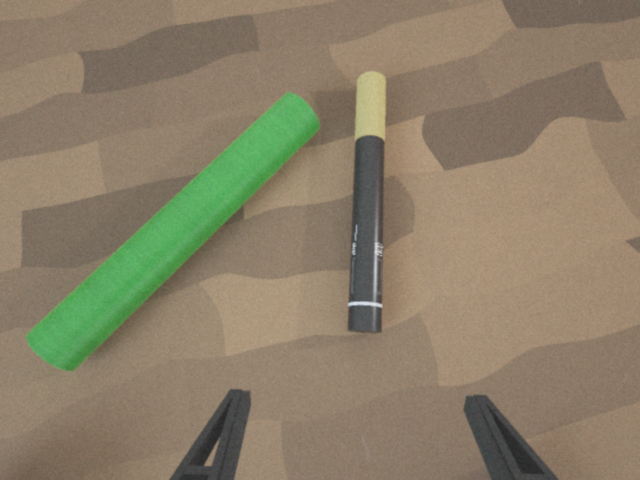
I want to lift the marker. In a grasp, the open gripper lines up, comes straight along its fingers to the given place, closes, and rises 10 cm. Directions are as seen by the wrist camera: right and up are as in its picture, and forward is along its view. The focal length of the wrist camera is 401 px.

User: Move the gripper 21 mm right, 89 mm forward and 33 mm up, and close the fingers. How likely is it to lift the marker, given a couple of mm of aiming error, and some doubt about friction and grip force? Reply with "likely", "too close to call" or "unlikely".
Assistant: too close to call

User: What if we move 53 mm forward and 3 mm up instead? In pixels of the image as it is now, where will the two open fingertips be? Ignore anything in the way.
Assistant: (274, 337) and (416, 340)

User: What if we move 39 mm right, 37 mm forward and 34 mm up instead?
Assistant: (377, 261) and (536, 264)

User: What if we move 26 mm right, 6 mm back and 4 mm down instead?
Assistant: (350, 419) and (575, 425)

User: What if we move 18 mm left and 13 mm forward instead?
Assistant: (200, 380) and (390, 384)

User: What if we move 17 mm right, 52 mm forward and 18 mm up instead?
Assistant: (316, 301) and (460, 304)

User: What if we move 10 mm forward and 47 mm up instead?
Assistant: (256, 221) and (451, 225)

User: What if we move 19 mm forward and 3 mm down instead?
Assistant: (261, 382) and (442, 386)
